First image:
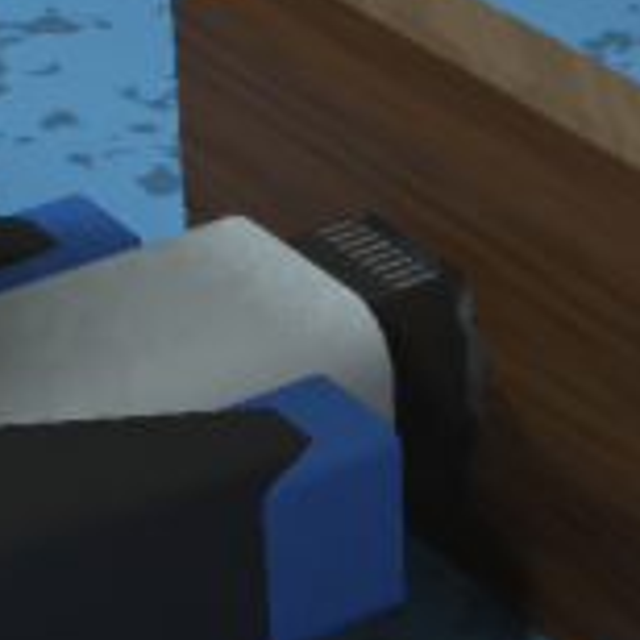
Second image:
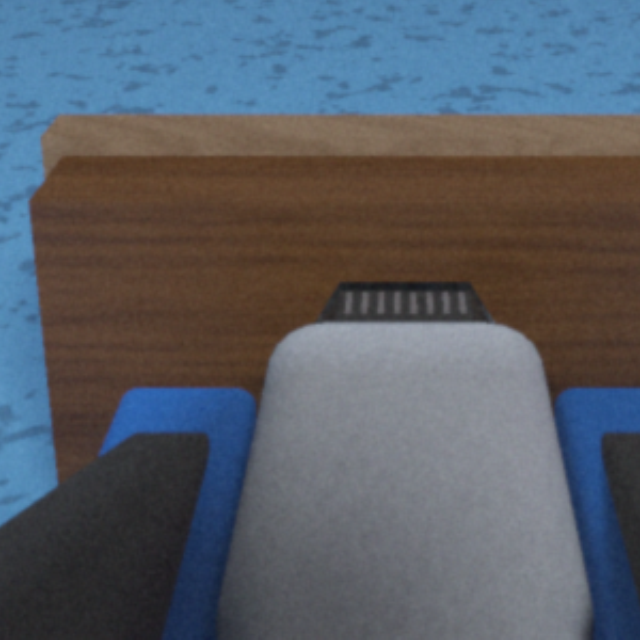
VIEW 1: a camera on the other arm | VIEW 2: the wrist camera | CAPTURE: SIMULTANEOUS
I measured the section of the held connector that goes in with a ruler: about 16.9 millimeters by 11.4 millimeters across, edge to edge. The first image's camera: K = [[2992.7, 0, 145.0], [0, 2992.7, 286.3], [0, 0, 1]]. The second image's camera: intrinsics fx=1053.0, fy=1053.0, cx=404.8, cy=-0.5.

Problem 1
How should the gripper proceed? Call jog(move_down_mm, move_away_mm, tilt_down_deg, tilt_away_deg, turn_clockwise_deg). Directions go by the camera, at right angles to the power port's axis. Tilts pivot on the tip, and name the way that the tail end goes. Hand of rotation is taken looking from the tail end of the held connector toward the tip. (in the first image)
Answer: jog(0.0, 0.1, 0, 0, 0)
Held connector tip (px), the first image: [402, 312]
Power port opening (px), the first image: [415, 307]
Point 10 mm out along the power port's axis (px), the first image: [302, 347]
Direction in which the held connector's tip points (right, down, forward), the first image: [0.86, -0.29, 0.42]
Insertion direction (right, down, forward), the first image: [0.86, -0.29, 0.42]
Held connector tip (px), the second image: [405, 343]
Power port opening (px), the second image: [404, 336]
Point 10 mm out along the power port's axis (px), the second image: [404, 404]
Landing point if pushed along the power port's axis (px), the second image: [405, 336]
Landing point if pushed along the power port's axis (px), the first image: [416, 307]
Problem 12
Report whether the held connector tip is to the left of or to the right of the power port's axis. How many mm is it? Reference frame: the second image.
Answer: Right, 0.1 mm
